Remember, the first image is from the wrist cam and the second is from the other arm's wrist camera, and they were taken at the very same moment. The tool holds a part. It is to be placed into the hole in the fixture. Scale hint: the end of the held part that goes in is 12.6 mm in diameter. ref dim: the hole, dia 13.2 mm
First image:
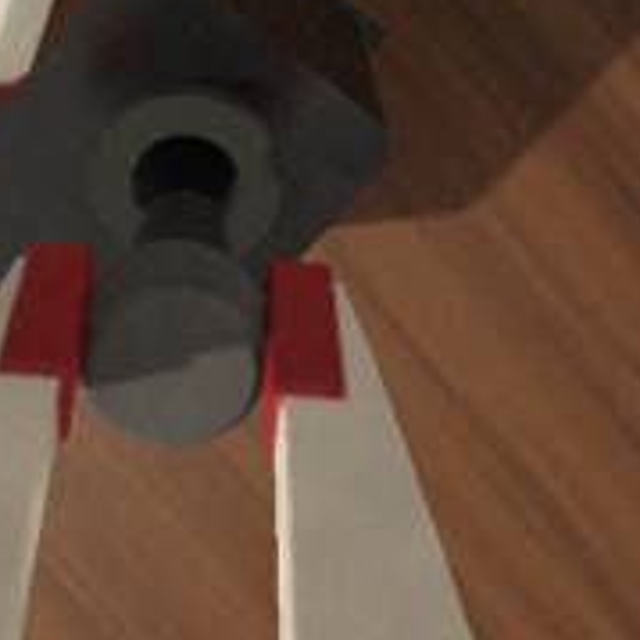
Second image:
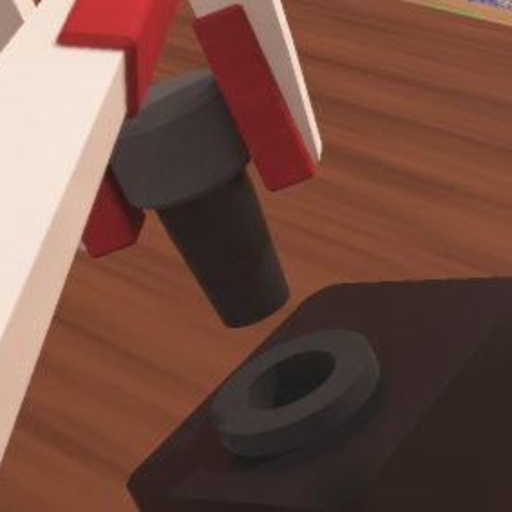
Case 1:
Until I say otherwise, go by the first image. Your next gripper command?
It's lined up and straight, so push it straight in.
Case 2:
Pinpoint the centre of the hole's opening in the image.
(186, 184)
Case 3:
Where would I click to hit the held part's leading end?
(182, 228)
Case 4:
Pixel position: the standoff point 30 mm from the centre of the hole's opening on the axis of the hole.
(176, 306)
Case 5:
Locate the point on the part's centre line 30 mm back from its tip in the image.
(172, 367)
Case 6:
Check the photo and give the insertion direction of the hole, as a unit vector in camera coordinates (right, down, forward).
[0.03, -0.50, 0.87]
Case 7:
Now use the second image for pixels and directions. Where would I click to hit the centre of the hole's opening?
(290, 379)
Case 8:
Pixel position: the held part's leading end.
(256, 306)
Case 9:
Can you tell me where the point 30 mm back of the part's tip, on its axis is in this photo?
(163, 108)
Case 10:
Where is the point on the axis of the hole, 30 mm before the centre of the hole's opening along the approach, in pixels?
(199, 187)
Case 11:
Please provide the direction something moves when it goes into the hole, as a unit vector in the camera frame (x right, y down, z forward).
[0.36, 0.89, 0.26]
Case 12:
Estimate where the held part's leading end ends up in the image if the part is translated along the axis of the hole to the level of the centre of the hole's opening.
(290, 378)
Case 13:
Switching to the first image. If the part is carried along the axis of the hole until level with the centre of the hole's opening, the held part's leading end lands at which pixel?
(185, 186)
